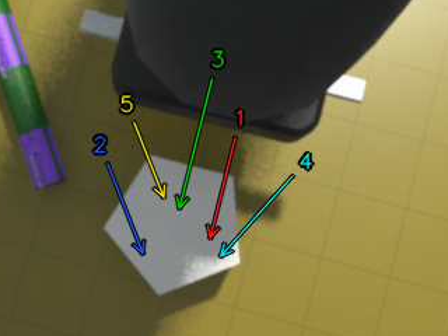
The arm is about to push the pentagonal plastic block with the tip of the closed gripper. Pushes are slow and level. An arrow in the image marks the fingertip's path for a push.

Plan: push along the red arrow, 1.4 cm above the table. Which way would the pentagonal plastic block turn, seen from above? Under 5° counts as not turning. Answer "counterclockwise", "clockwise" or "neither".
clockwise
